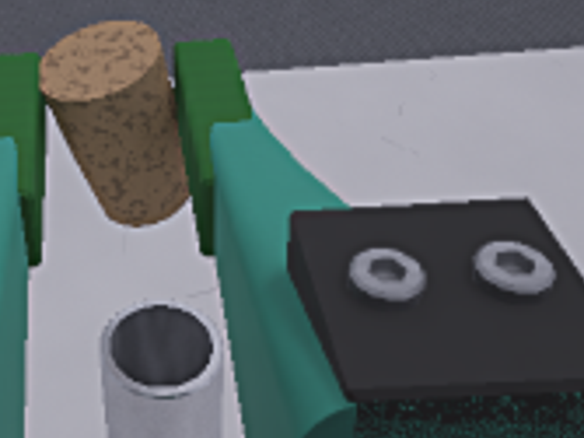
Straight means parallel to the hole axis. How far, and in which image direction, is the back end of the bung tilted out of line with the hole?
13.3° to the left
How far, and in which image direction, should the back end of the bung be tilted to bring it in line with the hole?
13.3° to the right
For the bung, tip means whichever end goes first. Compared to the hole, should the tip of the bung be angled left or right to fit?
Left.
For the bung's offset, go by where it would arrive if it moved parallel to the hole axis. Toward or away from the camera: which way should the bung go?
Toward the camera
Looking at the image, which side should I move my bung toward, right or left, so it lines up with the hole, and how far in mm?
Right, 1.3 mm
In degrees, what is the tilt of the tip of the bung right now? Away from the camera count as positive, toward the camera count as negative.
+2.5°
